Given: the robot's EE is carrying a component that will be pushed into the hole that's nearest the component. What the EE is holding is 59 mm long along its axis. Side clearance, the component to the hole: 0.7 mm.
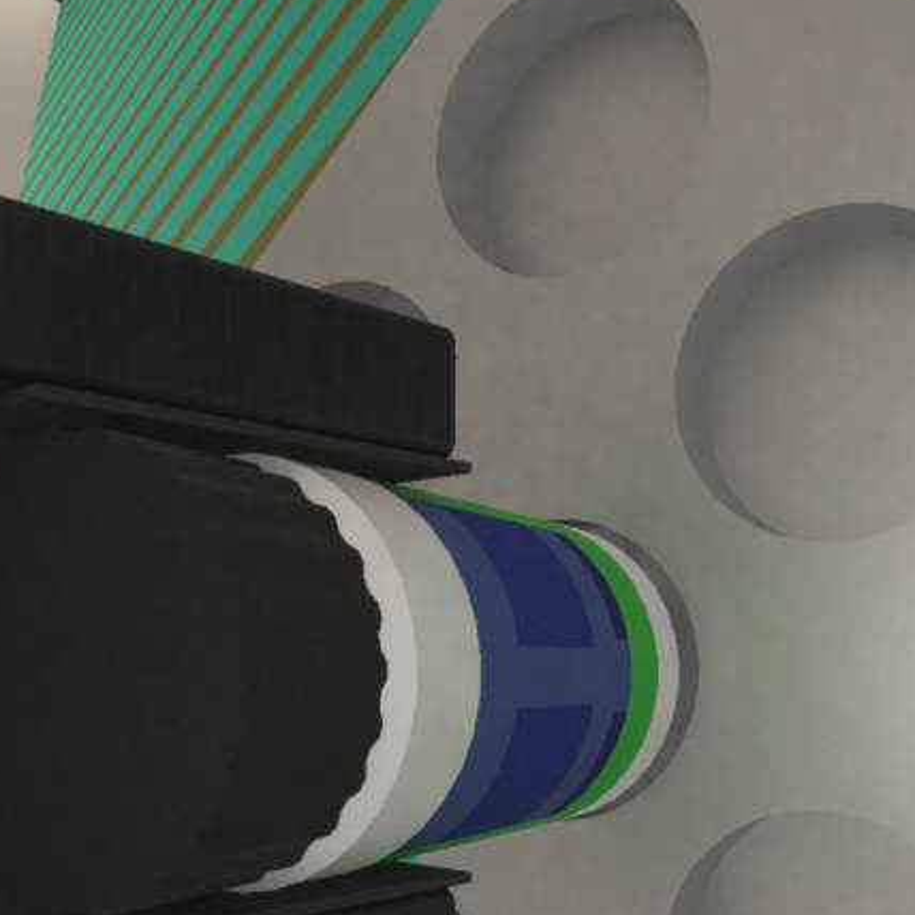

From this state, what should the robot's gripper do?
It's lined up and straight, so slide it straight in.
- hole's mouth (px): (555, 669)
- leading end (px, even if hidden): (548, 672)
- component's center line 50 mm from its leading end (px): (172, 672)
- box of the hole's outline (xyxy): [427, 519, 697, 820]
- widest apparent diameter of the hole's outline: 300 px
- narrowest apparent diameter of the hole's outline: 270 px
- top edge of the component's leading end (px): (548, 548)
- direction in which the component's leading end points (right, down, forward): [0.48, 0.00, 0.88]
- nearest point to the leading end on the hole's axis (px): (548, 669)
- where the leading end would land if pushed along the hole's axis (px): (554, 672)
